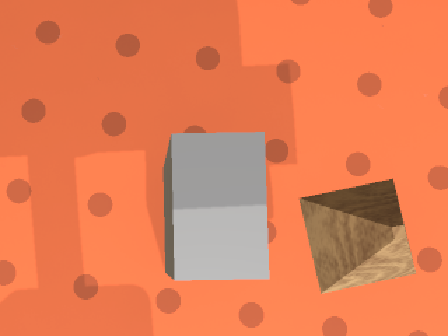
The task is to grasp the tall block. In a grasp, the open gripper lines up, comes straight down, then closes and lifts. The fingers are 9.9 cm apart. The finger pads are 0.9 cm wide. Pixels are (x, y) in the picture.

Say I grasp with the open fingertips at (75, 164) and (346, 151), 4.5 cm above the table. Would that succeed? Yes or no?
Yes
